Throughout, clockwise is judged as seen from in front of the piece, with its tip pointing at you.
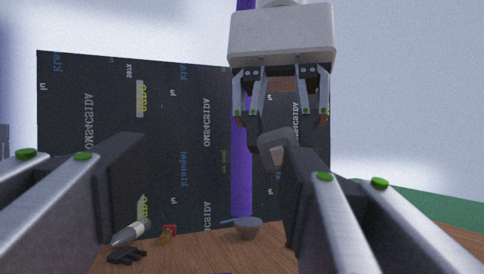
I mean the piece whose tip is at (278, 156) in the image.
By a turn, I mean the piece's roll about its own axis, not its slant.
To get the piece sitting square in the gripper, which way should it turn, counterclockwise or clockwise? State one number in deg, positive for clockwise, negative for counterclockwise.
17
